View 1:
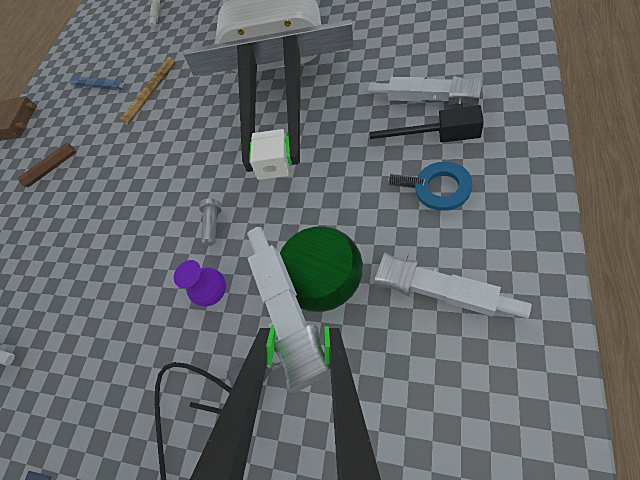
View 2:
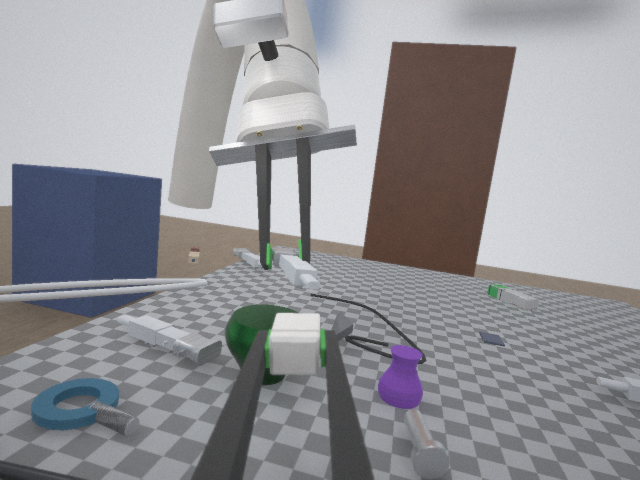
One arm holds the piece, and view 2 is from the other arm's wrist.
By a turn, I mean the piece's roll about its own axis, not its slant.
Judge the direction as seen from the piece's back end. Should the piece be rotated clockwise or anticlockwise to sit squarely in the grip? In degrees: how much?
Clockwise, 18 deg
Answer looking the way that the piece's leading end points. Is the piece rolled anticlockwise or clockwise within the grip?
Anticlockwise
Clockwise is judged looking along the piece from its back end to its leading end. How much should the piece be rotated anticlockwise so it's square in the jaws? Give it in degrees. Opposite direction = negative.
-18
